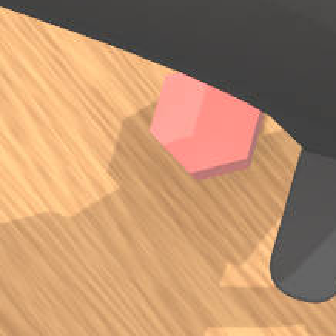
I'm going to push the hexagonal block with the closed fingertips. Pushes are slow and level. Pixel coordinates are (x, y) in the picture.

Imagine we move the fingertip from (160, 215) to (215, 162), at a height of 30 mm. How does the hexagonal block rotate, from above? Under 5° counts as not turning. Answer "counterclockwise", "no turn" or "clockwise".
counterclockwise
